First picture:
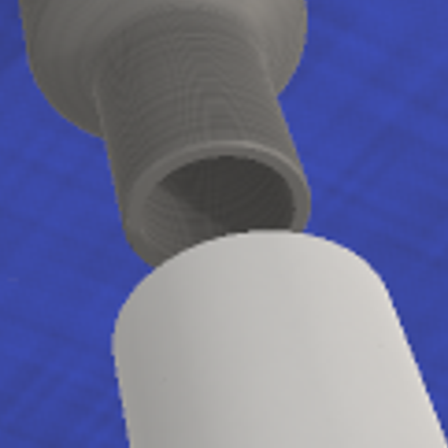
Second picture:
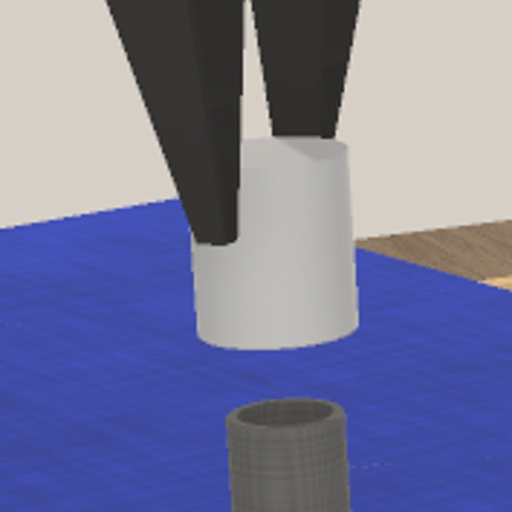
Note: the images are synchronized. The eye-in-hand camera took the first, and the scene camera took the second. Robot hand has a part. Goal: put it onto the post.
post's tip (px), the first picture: (217, 215)
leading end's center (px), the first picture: (251, 331)
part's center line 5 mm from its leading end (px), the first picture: (268, 389)
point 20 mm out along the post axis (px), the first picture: (280, 436)
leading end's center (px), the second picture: (278, 330)
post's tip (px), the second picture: (285, 412)
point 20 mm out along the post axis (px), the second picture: (275, 269)
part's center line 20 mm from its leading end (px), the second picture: (268, 185)
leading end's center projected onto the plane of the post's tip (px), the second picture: (283, 412)
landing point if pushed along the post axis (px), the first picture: (217, 213)

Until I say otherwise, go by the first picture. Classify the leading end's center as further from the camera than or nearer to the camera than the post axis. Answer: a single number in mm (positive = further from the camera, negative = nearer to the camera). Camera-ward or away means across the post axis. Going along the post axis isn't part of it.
-0.2
